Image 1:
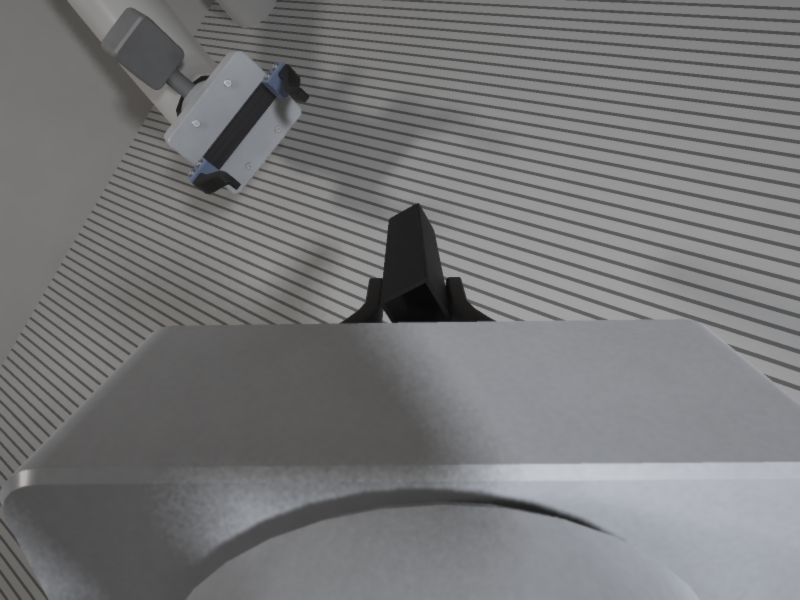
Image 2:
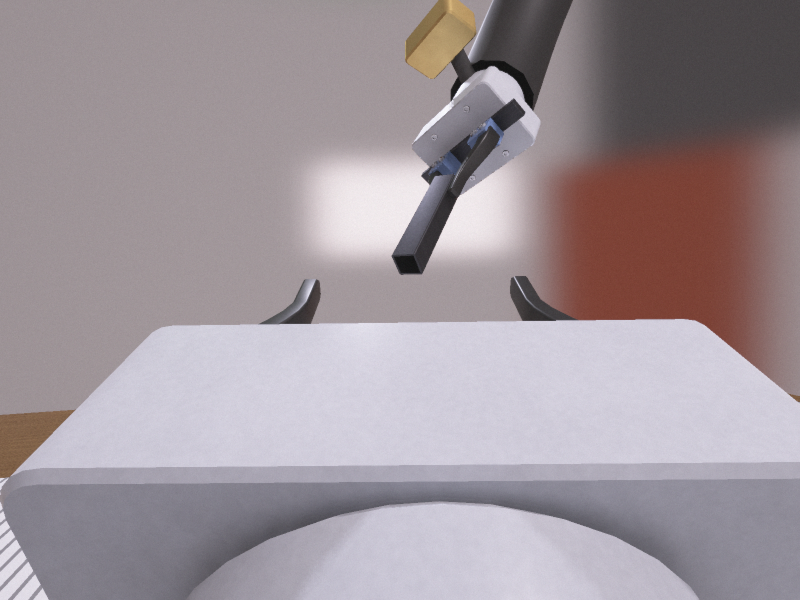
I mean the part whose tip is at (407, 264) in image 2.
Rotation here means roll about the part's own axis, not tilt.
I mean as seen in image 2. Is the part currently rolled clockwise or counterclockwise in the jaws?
clockwise

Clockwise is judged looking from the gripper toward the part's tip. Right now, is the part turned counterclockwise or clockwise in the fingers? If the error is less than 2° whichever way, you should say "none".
counterclockwise

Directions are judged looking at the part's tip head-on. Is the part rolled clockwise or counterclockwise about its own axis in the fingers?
clockwise

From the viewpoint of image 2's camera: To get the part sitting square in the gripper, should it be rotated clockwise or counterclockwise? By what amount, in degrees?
29° counterclockwise
